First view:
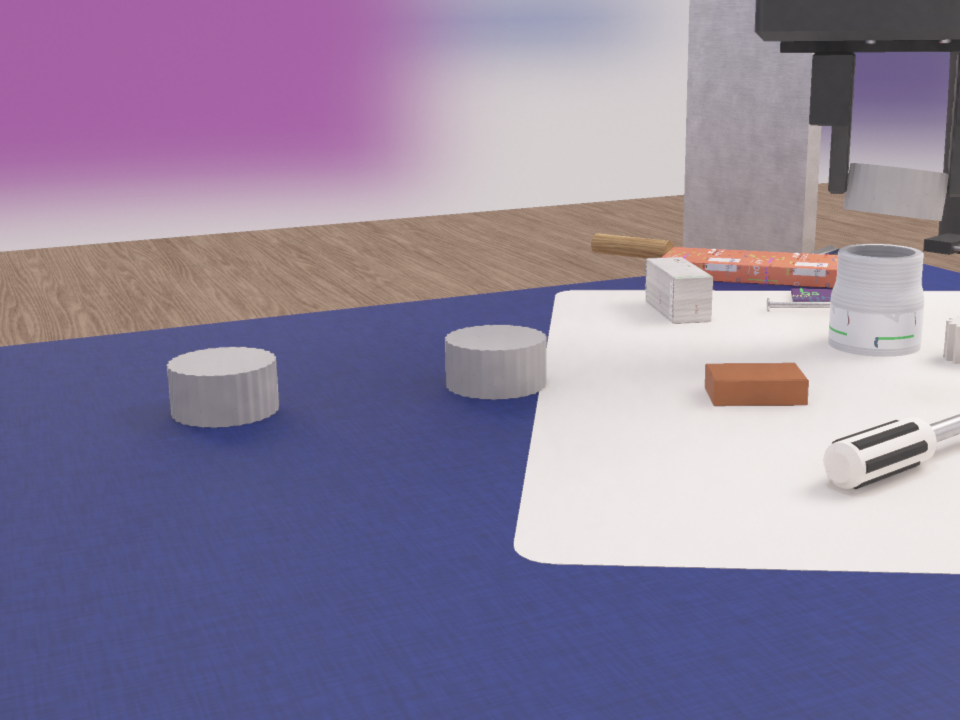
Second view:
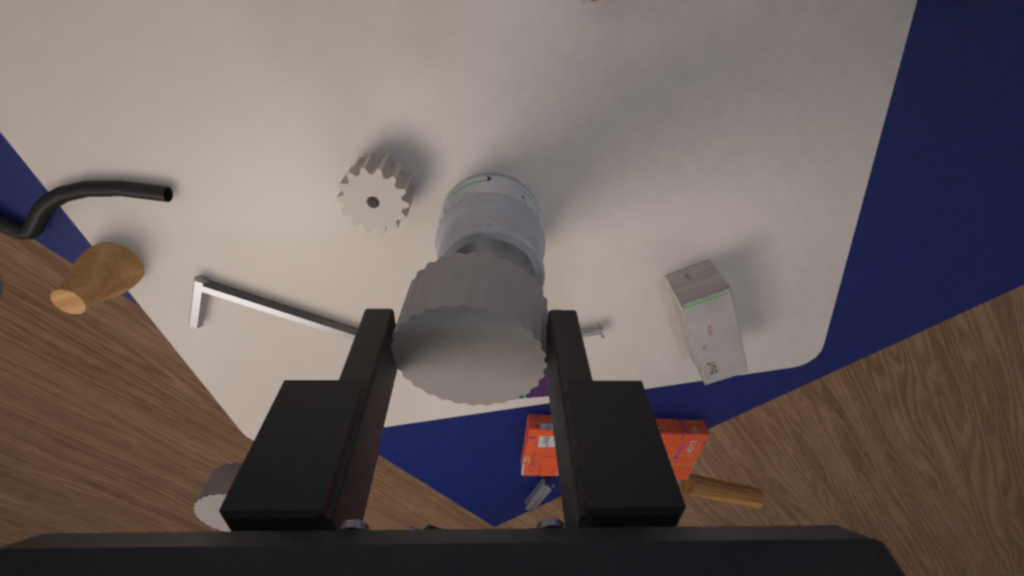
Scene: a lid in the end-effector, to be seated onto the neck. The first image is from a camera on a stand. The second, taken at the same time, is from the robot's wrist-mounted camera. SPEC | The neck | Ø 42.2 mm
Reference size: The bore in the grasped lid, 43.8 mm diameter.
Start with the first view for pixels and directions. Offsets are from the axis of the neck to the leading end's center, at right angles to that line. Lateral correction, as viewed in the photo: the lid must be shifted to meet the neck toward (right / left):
Left

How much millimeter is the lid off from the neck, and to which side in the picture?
4.1 mm to the right

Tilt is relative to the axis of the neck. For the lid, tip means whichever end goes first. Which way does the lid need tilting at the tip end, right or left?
Right

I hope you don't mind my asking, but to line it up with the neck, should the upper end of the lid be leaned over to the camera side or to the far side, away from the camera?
Camera side

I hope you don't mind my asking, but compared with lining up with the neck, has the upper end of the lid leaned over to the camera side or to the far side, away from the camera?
Far side

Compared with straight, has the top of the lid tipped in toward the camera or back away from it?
It has tipped 8 degrees back away from the camera.

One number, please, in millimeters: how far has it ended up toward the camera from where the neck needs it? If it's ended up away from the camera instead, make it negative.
+0.8 mm
